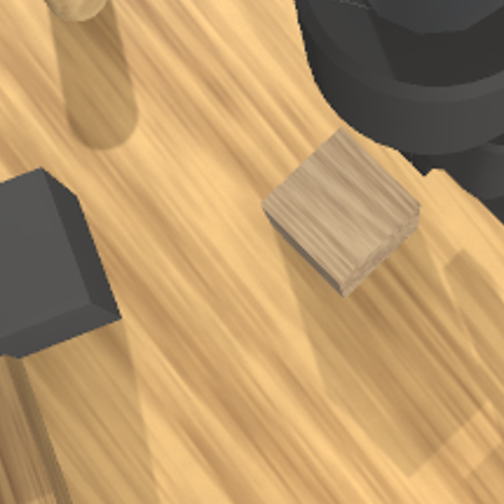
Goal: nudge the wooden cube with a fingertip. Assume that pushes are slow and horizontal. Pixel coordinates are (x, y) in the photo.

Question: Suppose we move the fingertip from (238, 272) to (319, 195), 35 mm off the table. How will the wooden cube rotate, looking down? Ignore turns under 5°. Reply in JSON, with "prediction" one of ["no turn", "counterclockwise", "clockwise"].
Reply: {"prediction": "clockwise"}
